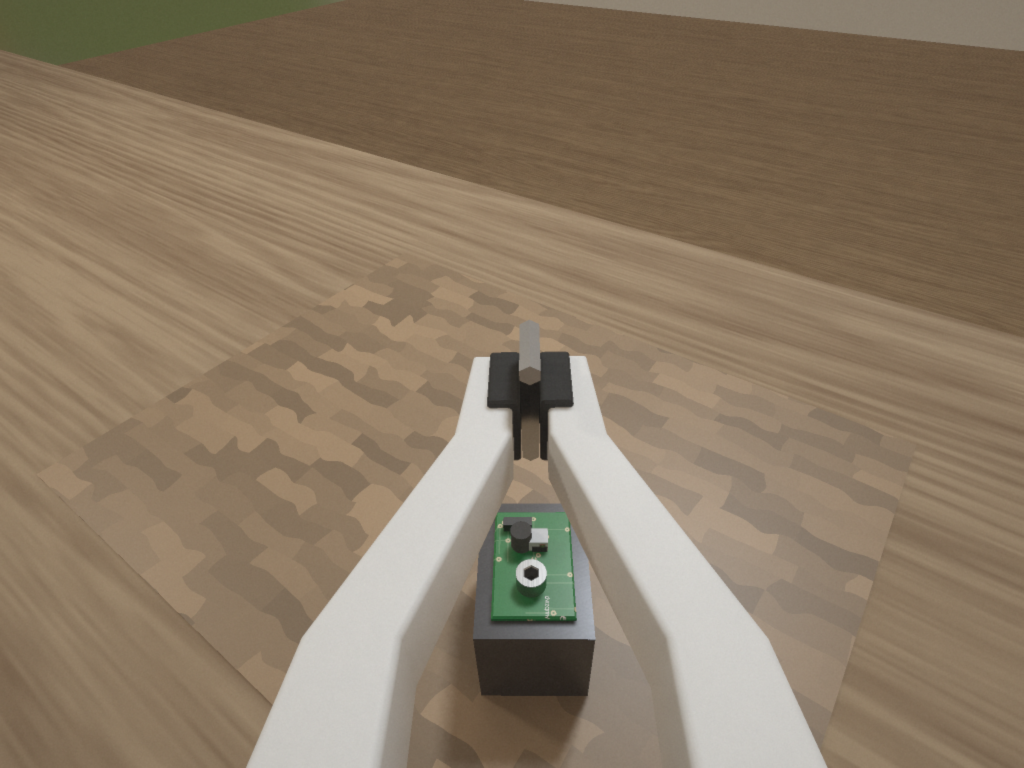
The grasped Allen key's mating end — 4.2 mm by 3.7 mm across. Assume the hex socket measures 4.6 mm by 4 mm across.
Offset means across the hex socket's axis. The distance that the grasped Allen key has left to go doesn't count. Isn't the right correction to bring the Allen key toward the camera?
No
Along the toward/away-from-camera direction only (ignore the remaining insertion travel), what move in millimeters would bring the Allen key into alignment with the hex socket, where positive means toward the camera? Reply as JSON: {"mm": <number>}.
{"mm": -7.7}
